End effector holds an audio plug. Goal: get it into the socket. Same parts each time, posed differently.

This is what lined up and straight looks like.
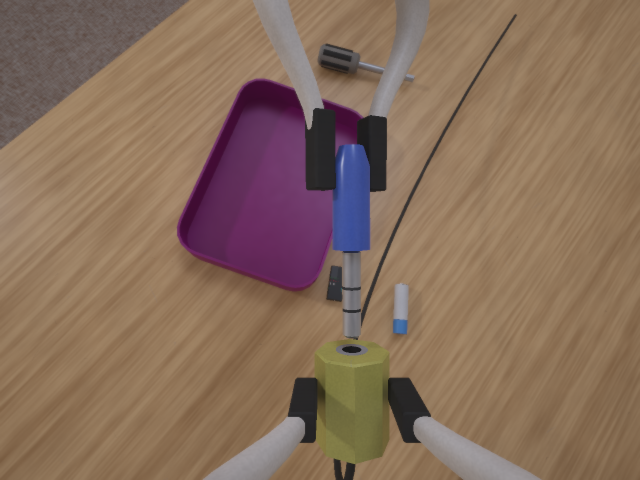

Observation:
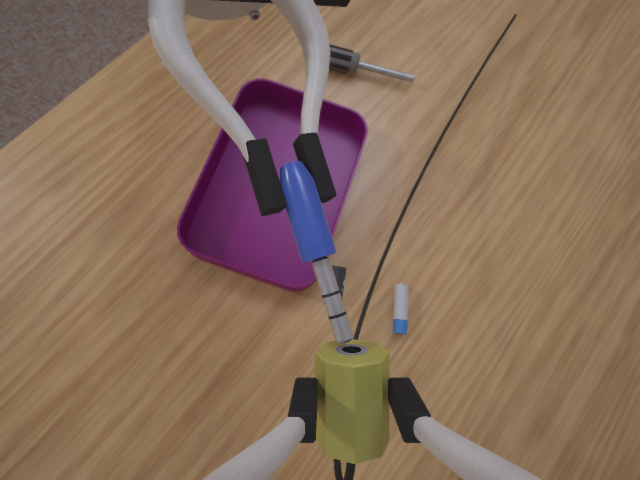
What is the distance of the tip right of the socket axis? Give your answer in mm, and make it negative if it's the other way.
-2

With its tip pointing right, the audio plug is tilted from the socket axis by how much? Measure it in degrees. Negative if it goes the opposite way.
17

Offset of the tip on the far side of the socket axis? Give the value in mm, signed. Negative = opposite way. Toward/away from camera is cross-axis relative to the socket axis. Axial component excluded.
0
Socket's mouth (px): (351, 349)
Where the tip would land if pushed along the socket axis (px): (345, 349)
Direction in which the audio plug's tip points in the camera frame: [0.30, 0.95, -0.07]

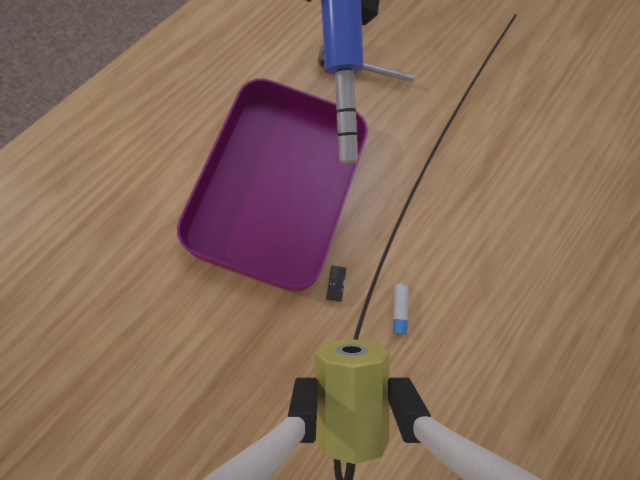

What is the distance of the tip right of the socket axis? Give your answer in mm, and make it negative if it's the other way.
-1

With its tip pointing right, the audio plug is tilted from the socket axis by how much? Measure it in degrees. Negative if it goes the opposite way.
3

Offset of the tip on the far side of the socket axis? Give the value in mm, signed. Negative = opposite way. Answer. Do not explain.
3
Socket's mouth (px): (351, 349)
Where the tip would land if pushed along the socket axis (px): (349, 346)
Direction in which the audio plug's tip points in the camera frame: [0.06, 0.98, 0.19]

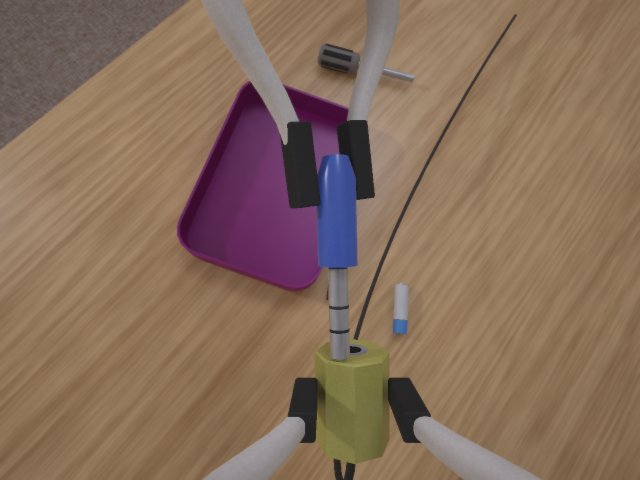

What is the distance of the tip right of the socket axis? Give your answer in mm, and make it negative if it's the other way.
-4

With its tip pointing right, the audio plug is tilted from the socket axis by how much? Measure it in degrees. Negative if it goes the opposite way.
1

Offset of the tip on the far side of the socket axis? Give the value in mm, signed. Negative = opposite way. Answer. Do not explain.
-9
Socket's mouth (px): (351, 349)
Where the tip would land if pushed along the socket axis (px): (340, 359)
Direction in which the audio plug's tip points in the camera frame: [0.02, 1.00, 0.03]

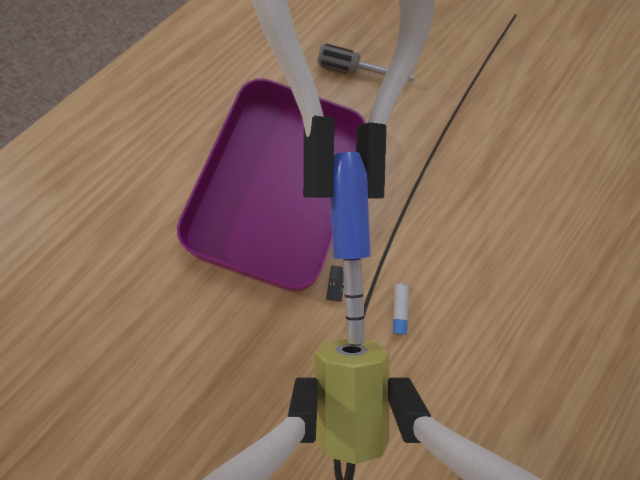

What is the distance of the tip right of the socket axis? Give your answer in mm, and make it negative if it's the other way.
2

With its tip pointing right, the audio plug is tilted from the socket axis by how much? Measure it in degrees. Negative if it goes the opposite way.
3

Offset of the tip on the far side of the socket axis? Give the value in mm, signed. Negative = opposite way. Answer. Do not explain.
0
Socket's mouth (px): (351, 349)
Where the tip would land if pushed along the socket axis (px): (356, 350)
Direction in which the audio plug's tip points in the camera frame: [0.05, 1.00, 0.06]

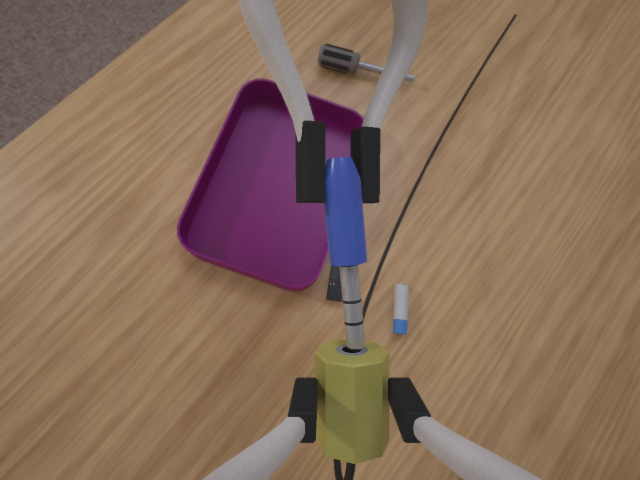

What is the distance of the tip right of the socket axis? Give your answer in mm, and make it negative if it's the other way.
2

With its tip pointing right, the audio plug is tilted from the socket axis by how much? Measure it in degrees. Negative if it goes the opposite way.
5

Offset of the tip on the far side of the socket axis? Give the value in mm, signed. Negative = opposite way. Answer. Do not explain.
0
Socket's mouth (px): (351, 349)
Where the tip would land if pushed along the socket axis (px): (356, 349)
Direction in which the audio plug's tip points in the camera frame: [0.10, 0.99, 0.11]

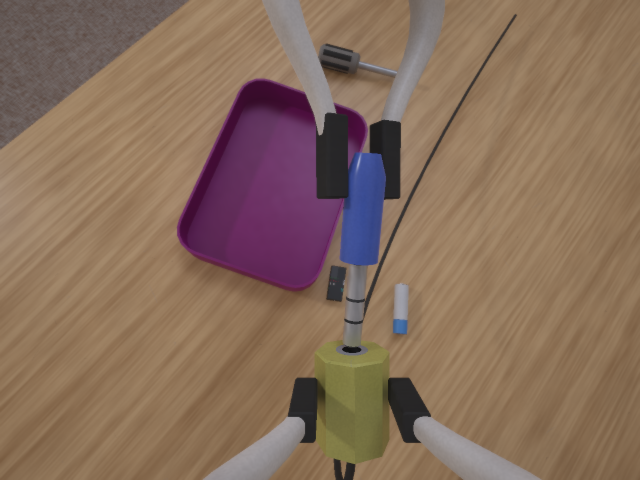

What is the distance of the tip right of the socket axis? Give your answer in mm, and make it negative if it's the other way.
0

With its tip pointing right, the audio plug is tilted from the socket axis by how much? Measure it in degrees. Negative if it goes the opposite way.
-5

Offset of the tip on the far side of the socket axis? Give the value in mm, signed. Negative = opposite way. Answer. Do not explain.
0
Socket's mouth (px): (351, 349)
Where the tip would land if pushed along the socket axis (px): (351, 349)
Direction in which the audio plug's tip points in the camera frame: [-0.06, 0.98, 0.19]

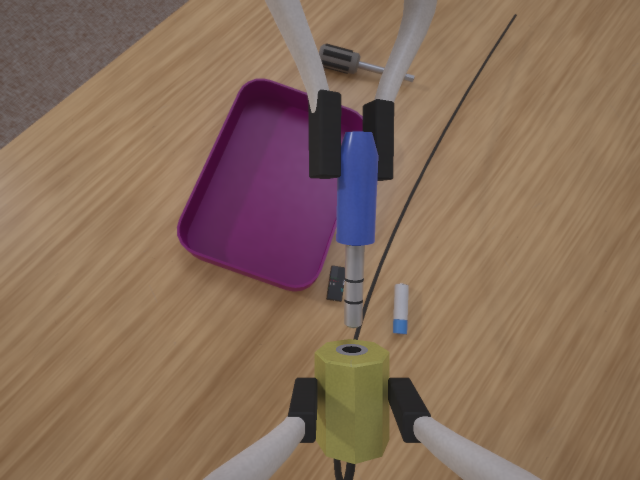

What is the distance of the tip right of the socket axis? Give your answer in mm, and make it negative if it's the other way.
0

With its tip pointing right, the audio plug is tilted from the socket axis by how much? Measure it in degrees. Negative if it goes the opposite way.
-2

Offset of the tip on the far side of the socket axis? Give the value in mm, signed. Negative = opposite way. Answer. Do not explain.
1
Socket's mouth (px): (351, 349)
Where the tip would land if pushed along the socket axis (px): (352, 348)
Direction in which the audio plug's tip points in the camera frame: [-0.01, 0.97, 0.23]
